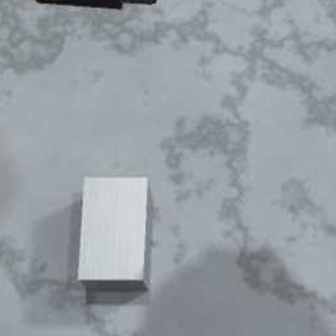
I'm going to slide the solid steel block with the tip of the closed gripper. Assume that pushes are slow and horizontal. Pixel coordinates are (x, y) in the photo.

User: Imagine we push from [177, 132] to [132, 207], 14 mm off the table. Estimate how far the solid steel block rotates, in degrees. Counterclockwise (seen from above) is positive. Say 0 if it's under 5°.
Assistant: 0
